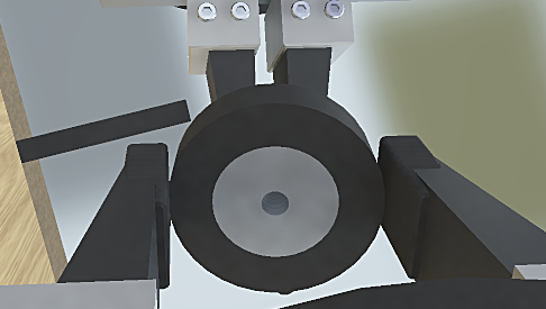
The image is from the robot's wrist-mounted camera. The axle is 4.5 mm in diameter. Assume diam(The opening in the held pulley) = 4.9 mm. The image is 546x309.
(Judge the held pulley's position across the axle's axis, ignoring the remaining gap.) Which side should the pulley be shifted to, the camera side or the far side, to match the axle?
The far side, 30 mm.
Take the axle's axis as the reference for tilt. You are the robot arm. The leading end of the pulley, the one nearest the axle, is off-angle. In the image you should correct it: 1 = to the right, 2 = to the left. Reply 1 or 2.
2
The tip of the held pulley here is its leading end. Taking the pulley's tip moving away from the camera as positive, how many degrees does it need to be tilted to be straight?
-4°
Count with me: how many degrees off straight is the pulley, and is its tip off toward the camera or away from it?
4 degrees, away from the camera.
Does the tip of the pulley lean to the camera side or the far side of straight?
It leans to the far side, by 4°.
